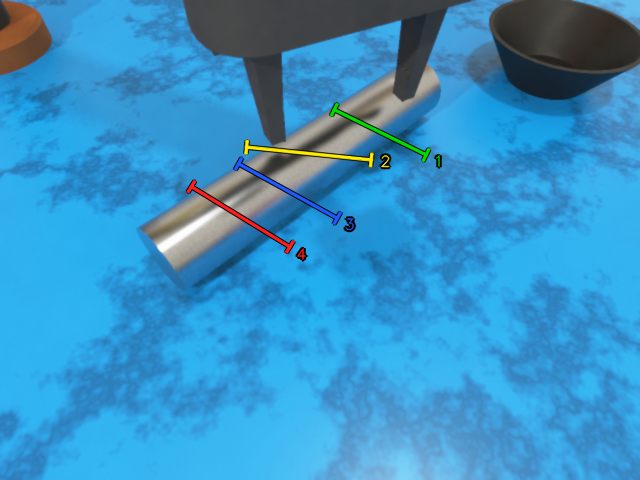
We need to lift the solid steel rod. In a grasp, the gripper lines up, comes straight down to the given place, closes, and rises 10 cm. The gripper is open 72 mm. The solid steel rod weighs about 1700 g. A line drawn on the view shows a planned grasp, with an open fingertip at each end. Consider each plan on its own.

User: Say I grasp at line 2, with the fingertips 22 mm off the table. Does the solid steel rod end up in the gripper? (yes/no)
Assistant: no

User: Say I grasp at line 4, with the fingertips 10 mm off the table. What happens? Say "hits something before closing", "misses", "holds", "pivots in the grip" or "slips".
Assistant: pivots in the grip

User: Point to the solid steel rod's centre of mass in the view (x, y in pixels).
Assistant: (312, 157)
